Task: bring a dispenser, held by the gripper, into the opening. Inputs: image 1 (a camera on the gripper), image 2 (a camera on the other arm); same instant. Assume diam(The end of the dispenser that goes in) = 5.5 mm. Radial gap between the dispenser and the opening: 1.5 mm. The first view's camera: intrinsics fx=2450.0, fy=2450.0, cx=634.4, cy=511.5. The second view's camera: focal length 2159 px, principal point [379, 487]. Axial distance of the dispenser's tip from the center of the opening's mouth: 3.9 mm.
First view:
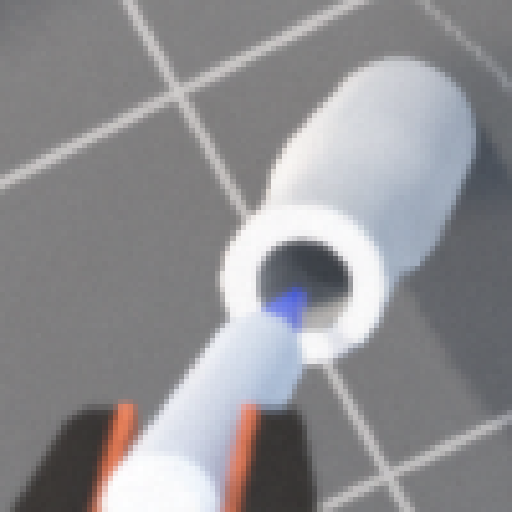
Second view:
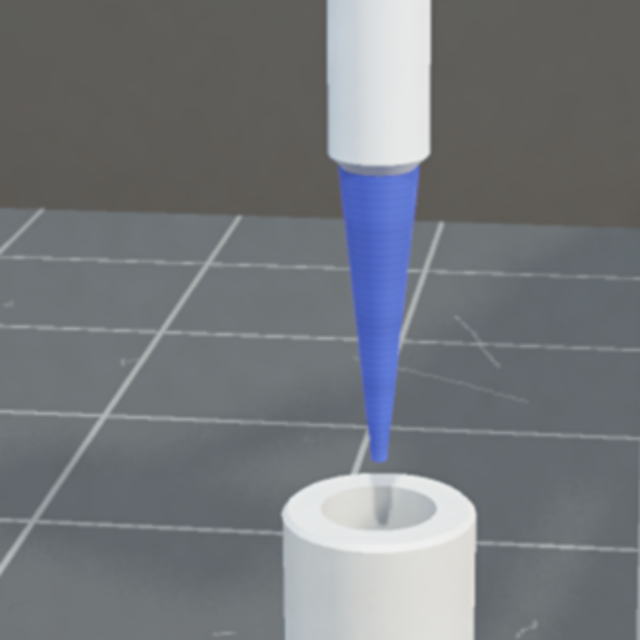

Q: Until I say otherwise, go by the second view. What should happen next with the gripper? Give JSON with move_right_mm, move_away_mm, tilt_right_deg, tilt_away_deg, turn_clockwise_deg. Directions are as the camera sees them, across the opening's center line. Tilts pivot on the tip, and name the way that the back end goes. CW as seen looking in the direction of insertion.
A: {"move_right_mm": 0.0, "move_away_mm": 0.0, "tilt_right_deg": 0, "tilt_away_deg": 0, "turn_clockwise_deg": 0}
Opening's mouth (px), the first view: [304, 285]
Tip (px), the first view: [298, 294]
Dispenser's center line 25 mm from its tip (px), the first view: [254, 363]
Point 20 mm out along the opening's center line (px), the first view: [271, 337]
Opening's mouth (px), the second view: [378, 508]
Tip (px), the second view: [378, 458]
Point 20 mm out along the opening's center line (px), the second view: [378, 242]
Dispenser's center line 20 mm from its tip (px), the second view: [378, 188]
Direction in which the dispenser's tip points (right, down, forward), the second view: [0.00, 0.92, 0.38]
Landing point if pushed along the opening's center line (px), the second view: [378, 508]
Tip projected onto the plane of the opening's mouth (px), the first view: [304, 285]
